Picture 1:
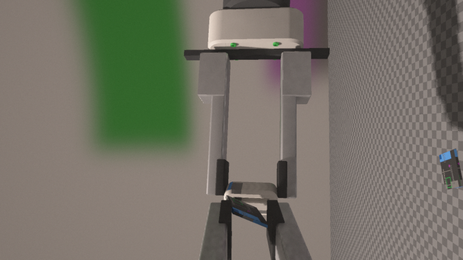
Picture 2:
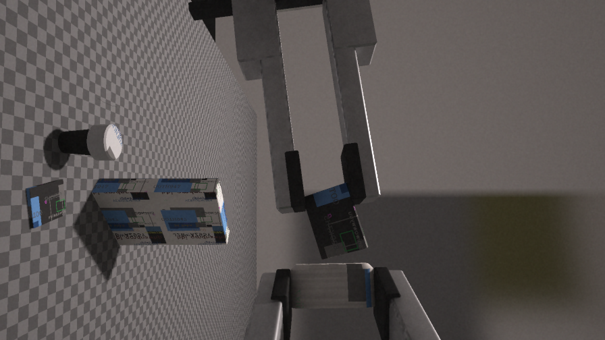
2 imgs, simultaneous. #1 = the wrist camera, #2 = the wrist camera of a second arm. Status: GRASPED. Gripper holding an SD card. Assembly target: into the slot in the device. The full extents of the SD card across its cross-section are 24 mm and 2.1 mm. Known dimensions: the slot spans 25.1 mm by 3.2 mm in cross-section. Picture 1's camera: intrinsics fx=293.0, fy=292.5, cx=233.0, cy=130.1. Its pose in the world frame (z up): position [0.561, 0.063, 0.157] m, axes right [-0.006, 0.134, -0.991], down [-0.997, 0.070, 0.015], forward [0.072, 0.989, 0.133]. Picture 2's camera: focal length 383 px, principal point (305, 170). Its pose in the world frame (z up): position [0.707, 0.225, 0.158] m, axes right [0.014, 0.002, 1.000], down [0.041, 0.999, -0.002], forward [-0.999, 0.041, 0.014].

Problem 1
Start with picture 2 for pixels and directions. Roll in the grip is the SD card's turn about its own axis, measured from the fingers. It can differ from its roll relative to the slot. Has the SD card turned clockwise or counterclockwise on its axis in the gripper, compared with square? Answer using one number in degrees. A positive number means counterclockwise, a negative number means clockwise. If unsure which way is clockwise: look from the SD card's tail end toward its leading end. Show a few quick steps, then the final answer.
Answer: Across its leading end, its midline runs from (322, 259) to (367, 247)
Square in the fingers, that would run from (320, 261) to (368, 246)
So it's rolled about 26° clockwise
Final answer: -26
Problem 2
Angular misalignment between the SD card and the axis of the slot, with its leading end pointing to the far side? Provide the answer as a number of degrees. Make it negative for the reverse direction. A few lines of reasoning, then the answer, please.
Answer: If it were straight, the SD card would be seen about 90° from end-on
It's seen about 83° from end-on
Its tail end leans 90 - 83 = 7° to the near side, so its leading end points to the far side
Final answer: +7
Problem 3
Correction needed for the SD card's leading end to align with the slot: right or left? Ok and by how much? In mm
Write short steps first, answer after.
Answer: Leading end at (344, 253), slot at (330, 263)
Gap along the axis ≈ 4.7 mm
Pushed straight in, it lands at (345, 263)
Its miss has a component of 14.9 px right
Scale that way ≈ 2.11 px/mm
Offset = 14.9 / 2.11 = 7.1 mm
Final answer: 7.1 mm left
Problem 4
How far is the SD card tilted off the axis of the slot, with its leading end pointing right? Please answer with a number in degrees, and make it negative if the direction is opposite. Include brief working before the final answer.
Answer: Leading end at (344, 253)
30 mm back along its center line: (325, 193)
If it were straight, that would be at (342, 191)
The difference has a component of 16.7 px left
At about 2.04 px/mm, that's 16.7 / 2.04 = 8.2 mm
Its tail end leans asin(8.2 / 30) = 16° that way, so its leading end points right
Final answer: +16
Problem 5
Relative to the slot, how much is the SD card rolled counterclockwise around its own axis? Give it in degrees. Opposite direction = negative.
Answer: -26
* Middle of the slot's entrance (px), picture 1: (251, 200)
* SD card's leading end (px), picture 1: (240, 202)
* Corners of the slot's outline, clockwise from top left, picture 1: (233, 197), (268, 198), (268, 203), (234, 201)
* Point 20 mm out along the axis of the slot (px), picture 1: (249, 212)
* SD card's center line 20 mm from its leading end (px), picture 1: (246, 212)
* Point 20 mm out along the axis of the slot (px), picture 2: (328, 221)
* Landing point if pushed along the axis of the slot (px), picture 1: (241, 199)
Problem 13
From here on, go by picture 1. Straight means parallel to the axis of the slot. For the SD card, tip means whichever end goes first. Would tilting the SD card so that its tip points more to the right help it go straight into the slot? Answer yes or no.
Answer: yes
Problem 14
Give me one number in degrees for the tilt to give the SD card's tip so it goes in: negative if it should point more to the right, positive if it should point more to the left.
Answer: -15°
